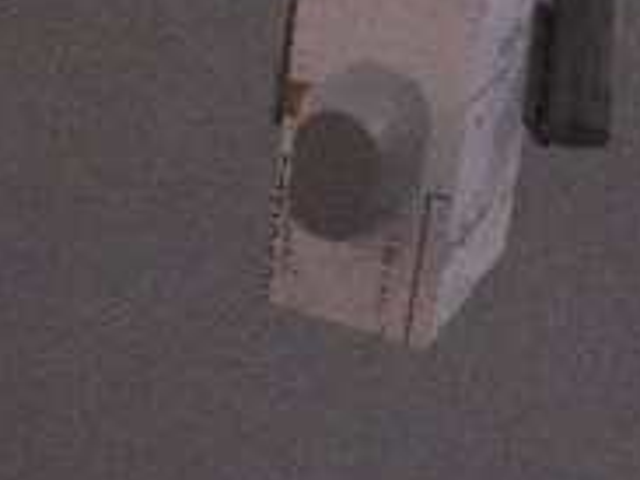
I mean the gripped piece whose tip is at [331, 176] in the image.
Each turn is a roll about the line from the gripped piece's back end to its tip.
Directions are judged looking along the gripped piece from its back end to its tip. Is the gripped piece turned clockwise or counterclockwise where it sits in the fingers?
Counterclockwise
